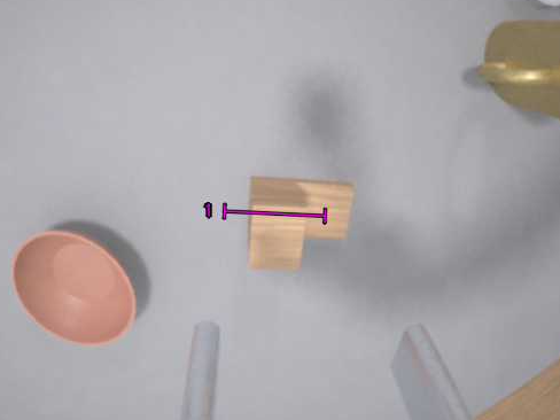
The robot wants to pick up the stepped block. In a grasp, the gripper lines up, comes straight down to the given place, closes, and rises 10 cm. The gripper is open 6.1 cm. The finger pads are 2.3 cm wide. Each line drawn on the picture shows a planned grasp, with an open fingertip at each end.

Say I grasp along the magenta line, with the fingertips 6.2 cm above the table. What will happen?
The fingers miss it, and close on air.
